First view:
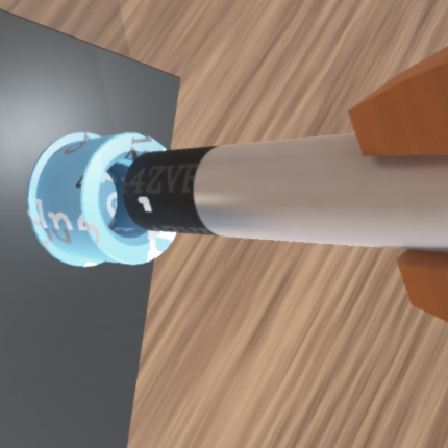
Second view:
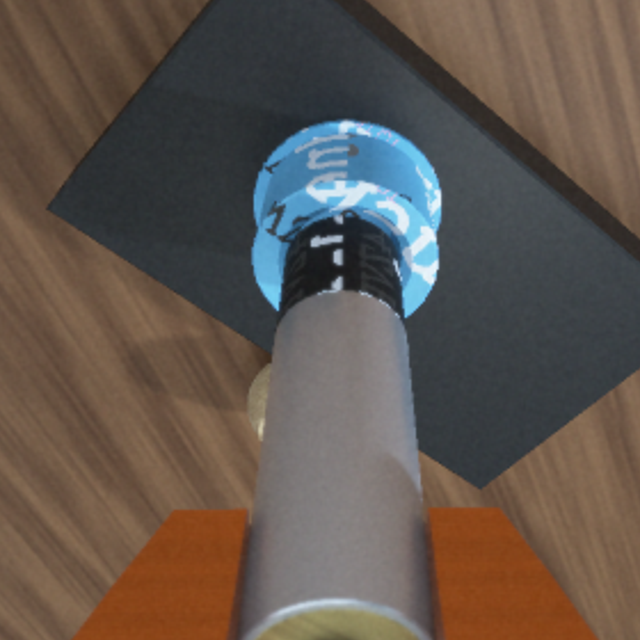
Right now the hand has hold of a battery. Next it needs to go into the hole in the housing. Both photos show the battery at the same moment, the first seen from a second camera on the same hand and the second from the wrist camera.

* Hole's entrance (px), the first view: (135, 198)
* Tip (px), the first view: (152, 191)
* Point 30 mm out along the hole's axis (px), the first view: (248, 196)
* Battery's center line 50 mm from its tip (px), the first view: (392, 188)
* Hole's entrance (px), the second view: (345, 263)
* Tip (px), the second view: (342, 263)
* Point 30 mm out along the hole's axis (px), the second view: (340, 389)
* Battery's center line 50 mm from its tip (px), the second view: (338, 527)
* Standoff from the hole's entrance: 3.6 mm
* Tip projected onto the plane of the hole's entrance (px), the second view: (342, 251)
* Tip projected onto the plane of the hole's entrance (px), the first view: (141, 191)
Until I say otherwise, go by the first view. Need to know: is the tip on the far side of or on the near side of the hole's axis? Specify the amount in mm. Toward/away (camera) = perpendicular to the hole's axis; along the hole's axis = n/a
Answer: Far side, 1.9 mm
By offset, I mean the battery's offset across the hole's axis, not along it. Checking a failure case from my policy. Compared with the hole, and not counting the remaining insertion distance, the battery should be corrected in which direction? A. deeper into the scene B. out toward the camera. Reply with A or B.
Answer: B
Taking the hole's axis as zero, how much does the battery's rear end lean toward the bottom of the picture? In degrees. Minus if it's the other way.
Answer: 1.0
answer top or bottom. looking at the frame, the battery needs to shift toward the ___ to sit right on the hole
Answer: bottom
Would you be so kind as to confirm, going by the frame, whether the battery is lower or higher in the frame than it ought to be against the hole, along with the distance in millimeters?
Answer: Higher, 1.5 mm
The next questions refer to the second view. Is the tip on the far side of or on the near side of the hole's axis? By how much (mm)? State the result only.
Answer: Near side, 2.3 mm
